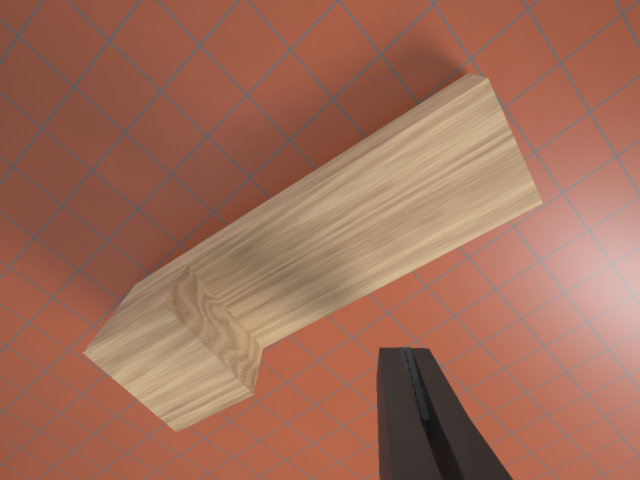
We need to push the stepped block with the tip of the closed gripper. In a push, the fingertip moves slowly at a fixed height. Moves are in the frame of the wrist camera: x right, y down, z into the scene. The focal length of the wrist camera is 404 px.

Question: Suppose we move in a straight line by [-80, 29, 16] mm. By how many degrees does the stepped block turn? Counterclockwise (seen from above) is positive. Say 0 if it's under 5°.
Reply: 0

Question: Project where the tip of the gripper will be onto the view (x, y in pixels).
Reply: [166, 430]

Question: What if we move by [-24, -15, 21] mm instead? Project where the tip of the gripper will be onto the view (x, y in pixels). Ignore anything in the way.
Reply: [324, 302]

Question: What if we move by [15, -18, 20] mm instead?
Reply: [432, 296]
